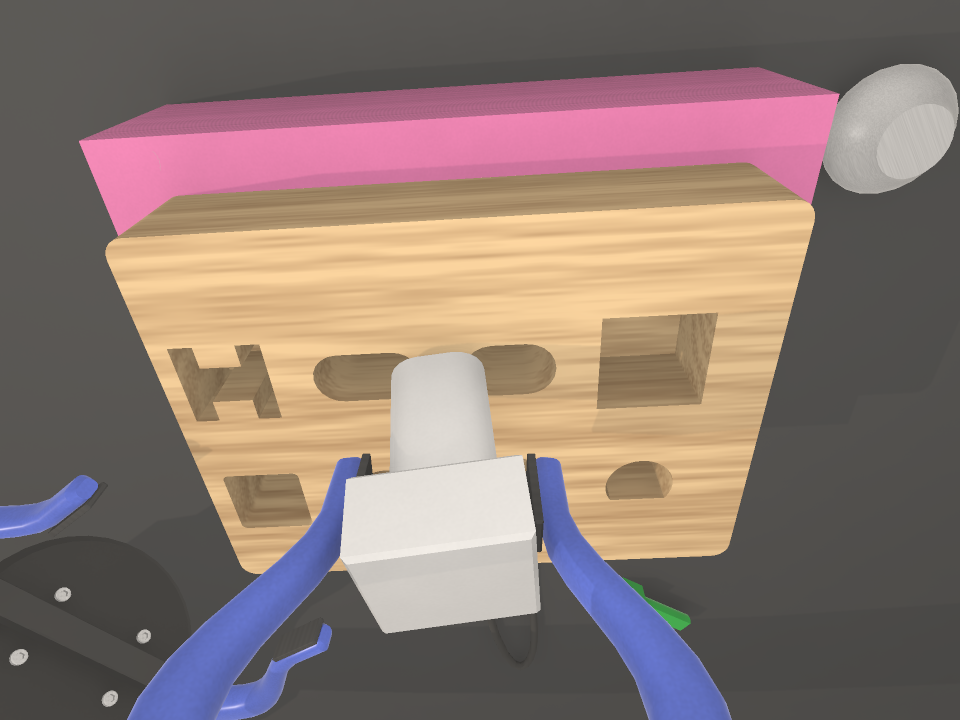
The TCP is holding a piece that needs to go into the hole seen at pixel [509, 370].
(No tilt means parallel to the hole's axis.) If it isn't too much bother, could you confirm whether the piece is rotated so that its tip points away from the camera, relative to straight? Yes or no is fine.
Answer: No

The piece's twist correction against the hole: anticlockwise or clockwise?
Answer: The twist correction is clockwise.

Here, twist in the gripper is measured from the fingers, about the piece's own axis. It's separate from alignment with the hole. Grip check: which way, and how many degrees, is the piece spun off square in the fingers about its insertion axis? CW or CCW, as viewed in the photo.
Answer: CCW 6°

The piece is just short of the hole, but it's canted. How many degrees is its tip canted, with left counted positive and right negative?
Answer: +5°

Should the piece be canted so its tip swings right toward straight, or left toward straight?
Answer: Right

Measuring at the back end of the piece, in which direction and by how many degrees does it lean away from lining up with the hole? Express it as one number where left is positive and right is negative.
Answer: -5°

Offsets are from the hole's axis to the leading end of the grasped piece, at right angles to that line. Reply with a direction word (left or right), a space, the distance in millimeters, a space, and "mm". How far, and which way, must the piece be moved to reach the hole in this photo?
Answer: right 19.4 mm
